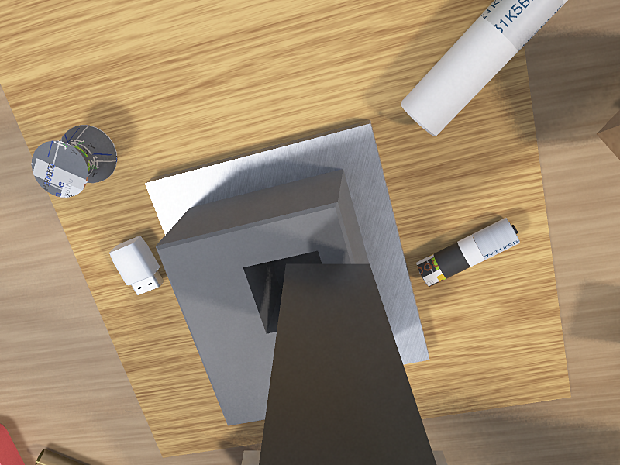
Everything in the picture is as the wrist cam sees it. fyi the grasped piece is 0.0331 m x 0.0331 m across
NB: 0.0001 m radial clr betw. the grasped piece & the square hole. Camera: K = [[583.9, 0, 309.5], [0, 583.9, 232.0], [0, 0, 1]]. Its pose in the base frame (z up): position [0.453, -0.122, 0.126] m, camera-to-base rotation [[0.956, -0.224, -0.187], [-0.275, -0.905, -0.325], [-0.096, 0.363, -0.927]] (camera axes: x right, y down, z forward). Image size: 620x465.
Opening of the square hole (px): x=291, y=293
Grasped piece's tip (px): x=327, y=303
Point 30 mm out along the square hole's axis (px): x=281, y=329
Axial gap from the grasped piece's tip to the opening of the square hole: 13.9 mm
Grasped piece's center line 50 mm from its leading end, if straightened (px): x=316, y=376
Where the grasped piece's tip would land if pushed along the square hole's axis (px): x=329, y=287
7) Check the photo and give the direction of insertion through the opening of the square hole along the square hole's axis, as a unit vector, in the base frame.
[0.00, 0.00, -1.00]
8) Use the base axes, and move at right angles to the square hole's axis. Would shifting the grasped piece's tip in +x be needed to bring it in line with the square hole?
No
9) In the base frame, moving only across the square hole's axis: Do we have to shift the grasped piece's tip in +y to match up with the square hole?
Yes
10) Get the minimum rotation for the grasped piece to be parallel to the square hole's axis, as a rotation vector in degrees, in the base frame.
[5, -7, 0]
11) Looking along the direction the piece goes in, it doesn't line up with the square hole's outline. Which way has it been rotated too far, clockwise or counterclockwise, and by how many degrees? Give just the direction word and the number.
clockwise 16
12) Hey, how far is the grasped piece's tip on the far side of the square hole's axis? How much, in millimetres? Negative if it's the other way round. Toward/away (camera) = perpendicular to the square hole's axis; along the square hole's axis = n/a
-6.7
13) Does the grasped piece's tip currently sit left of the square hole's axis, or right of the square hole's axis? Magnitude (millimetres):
Right, 15.5 mm
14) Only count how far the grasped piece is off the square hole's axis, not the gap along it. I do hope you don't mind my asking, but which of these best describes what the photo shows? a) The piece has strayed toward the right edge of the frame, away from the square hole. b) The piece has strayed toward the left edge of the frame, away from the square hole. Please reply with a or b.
a
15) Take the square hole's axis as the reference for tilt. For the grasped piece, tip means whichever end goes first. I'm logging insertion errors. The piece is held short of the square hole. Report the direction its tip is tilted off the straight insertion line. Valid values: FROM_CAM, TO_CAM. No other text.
FROM_CAM
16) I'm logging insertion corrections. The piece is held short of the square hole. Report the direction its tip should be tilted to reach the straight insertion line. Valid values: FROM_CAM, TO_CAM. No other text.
TO_CAM
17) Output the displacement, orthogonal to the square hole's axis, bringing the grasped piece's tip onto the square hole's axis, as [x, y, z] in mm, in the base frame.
[-16.9, 1.0, 0.0]
